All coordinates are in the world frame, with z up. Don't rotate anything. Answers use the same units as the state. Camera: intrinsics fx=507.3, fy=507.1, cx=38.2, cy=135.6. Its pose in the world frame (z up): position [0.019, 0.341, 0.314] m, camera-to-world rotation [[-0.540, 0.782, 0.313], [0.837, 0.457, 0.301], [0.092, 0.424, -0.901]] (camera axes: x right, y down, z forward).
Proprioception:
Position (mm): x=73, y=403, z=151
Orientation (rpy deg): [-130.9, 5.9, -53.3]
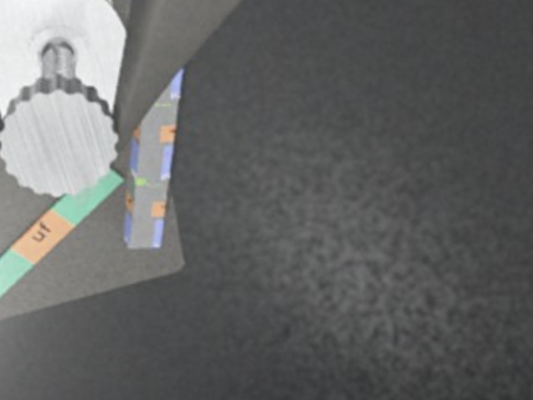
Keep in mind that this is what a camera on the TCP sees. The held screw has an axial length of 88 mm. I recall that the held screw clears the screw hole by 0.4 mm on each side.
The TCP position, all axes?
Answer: x=73, y=403, z=151
